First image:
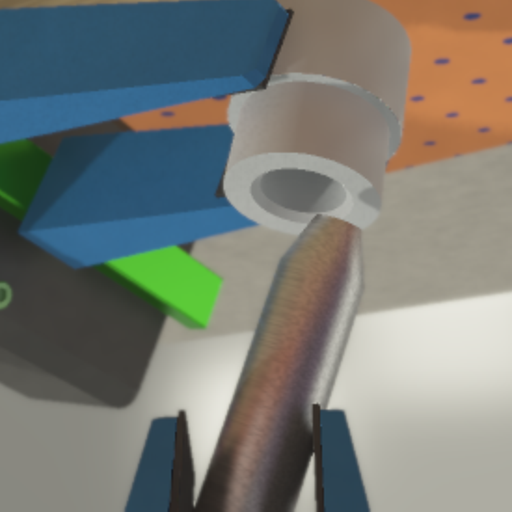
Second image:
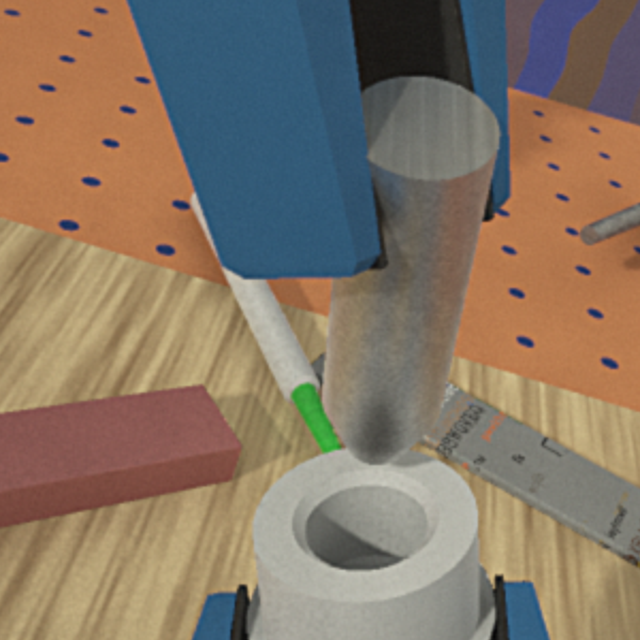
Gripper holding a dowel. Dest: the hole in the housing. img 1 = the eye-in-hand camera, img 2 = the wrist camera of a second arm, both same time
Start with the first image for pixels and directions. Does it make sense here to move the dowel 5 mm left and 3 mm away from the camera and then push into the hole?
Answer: Not yet. Swing the dowel's tail end 9° right and 19° toward the camera, pivoting on its tip. Then make that move, and slide it straight in.
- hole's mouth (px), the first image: [301, 197]
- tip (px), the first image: [338, 223]
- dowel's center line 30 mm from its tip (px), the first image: [250, 489]
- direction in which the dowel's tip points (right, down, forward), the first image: [0.32, -0.89, 0.32]
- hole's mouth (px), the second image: [365, 517]
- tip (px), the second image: [376, 436]
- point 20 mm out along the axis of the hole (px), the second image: [352, 318]
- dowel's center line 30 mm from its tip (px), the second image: [412, 200]
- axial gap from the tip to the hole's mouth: 4 mm
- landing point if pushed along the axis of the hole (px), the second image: [378, 475]
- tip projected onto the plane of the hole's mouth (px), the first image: [343, 192]
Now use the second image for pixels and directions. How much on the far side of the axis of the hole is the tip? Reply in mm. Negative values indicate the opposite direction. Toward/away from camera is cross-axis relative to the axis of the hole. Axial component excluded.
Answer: 5
